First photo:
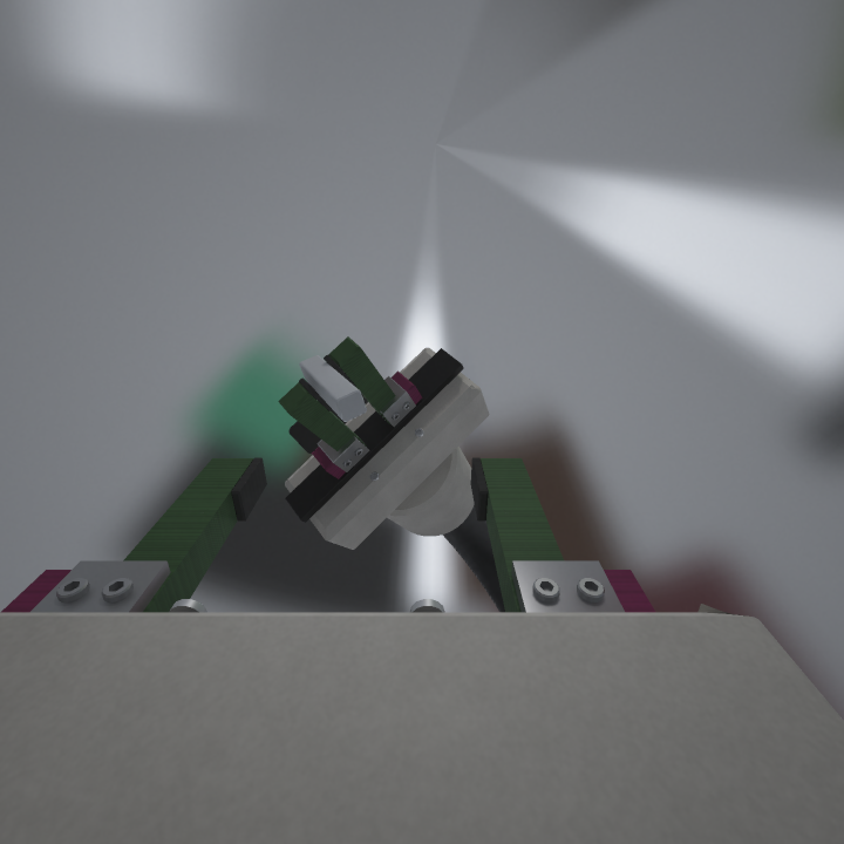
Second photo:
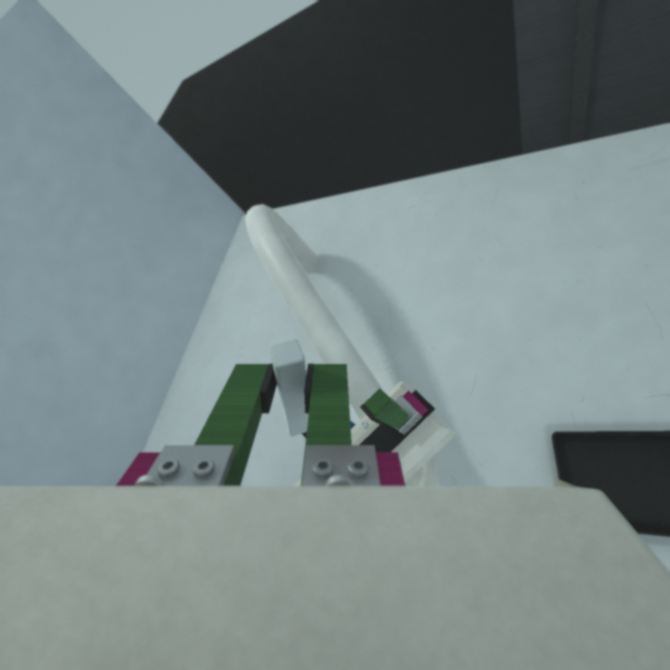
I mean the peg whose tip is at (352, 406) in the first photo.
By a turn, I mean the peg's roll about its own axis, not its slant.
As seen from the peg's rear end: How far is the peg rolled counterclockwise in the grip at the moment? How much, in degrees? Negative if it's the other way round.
21.1
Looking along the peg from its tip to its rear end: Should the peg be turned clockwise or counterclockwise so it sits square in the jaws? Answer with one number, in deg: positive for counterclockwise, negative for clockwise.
21.1
